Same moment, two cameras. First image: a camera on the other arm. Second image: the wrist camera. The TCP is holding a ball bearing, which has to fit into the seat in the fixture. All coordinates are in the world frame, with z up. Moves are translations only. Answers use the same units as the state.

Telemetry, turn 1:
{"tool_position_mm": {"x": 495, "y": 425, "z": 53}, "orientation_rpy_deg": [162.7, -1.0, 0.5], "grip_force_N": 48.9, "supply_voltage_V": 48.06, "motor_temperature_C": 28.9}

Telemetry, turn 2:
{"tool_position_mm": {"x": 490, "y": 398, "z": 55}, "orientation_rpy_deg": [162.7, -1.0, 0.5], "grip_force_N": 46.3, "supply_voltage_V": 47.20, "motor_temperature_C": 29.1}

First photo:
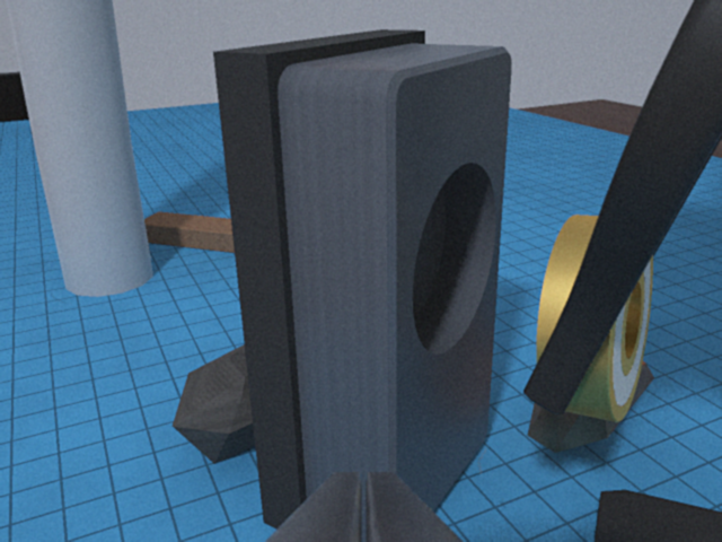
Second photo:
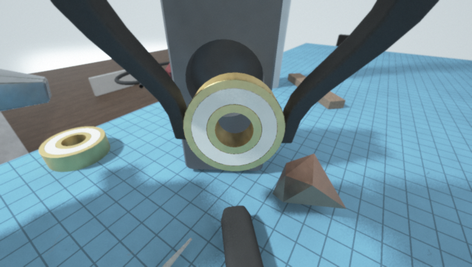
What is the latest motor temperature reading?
29.1 C
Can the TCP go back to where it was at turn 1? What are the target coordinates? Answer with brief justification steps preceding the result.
Now at {"x": 490, "y": 398, "z": 55}
Move by {"x": 5, "y": 27, "z": -2}
x: 490 + 5 = 495
y: 398 + 27 = 425
z: 55 - 2 = 53
Answer: {"x": 495, "y": 425, "z": 53}
